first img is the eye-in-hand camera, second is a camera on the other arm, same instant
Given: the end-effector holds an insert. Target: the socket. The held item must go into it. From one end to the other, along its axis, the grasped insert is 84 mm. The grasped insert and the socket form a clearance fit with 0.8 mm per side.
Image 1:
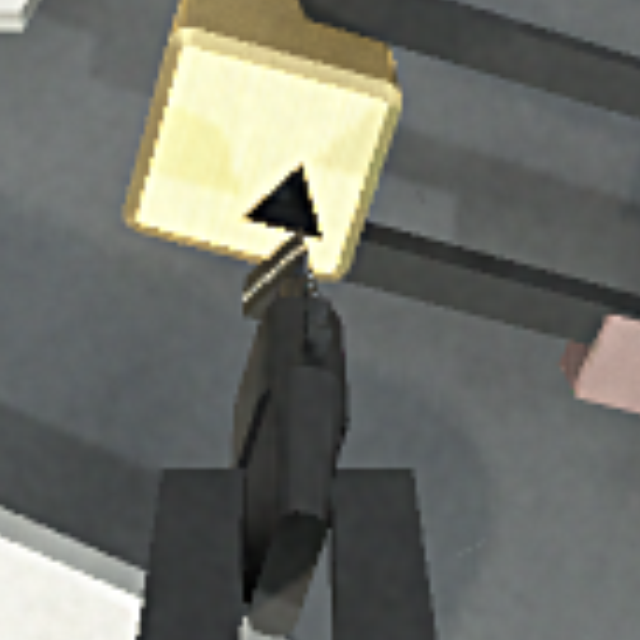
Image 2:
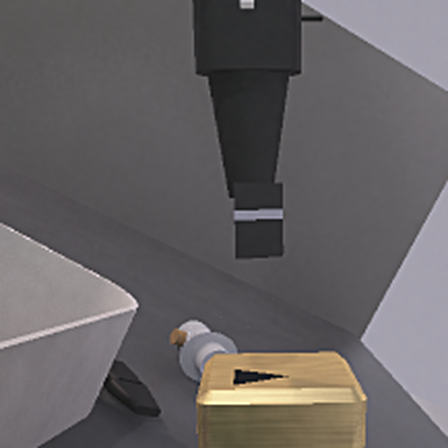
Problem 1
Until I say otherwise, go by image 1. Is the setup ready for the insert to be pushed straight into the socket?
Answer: Yes. It's lined up and straight, so guide it straight in.
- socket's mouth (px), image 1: (288, 207)
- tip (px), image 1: (288, 265)
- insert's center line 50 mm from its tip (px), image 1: (287, 419)
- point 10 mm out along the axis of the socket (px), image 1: (288, 228)
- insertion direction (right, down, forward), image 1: [0.00, -0.38, 0.92]
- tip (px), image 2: (251, 256)
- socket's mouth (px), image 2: (252, 376)
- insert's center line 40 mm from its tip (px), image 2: (248, 52)
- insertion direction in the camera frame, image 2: [0.00, 0.96, 0.29]
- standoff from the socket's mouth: 26.5 mm
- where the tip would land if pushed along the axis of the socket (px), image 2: (253, 376)
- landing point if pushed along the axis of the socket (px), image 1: (288, 205)
